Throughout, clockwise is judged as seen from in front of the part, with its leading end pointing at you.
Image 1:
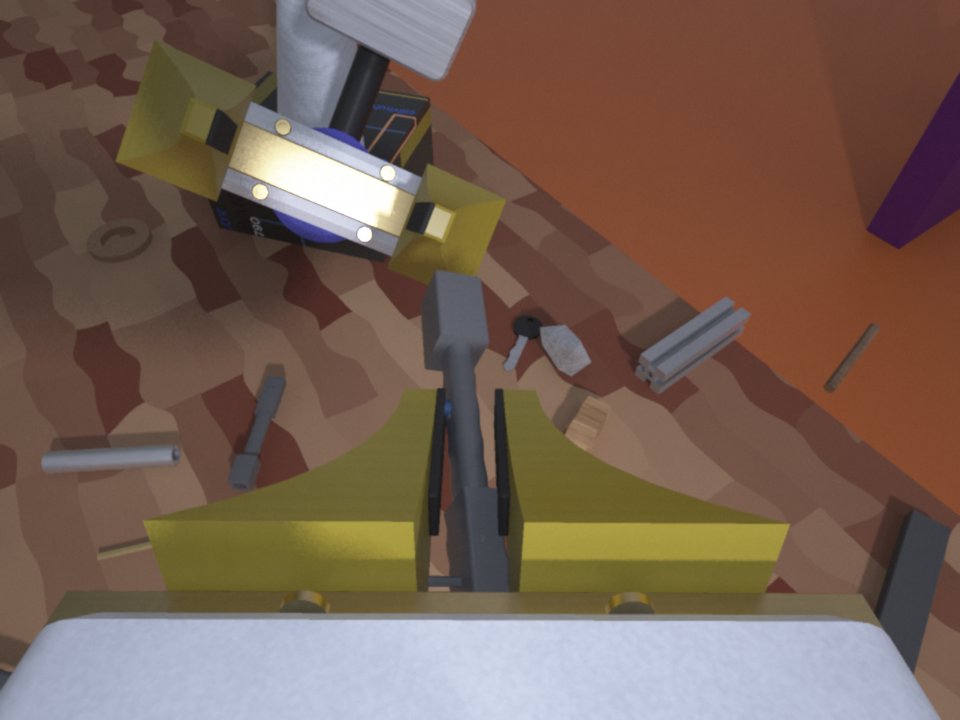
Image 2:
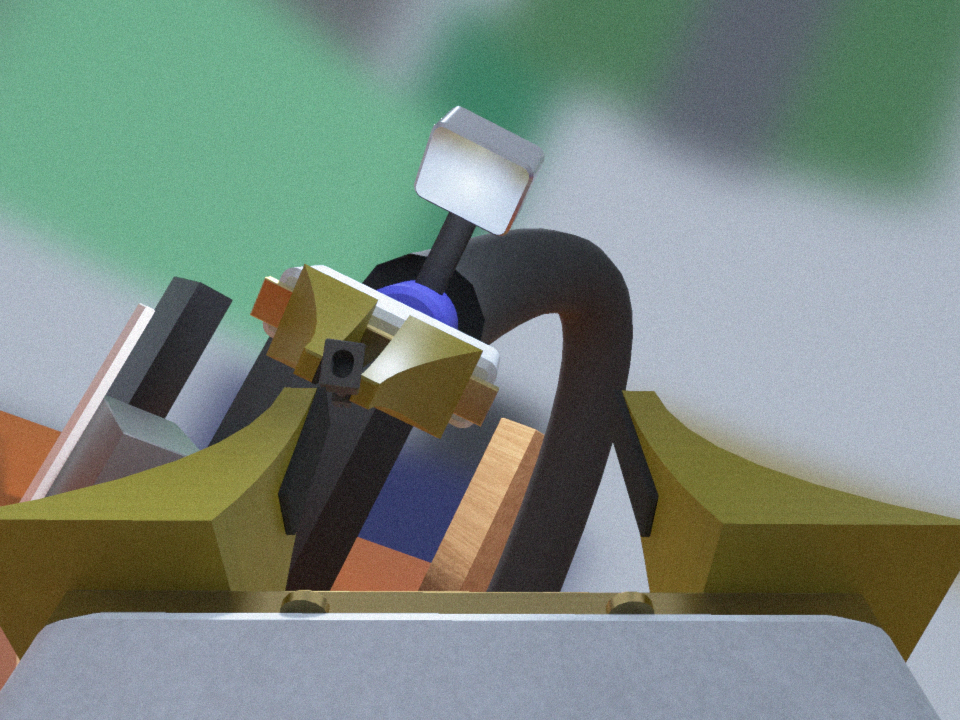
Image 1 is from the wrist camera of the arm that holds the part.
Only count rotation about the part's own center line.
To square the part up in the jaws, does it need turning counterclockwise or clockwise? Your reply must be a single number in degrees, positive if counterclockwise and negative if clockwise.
-19
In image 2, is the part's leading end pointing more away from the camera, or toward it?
toward
